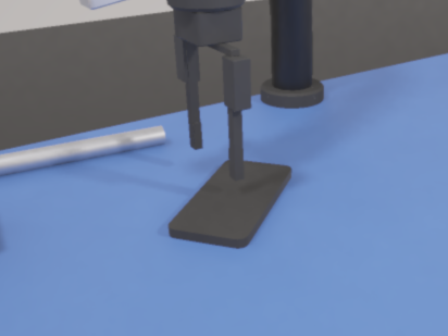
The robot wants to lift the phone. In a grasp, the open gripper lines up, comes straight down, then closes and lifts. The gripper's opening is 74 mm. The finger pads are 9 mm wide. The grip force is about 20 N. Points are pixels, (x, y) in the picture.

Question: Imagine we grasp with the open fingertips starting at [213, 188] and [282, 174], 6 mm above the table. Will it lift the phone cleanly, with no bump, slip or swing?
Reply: No
